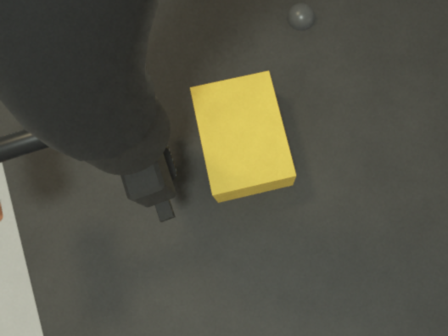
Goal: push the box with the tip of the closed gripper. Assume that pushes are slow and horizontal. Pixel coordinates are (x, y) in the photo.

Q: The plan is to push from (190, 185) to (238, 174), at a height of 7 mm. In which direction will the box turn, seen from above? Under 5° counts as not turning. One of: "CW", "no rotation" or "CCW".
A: CCW
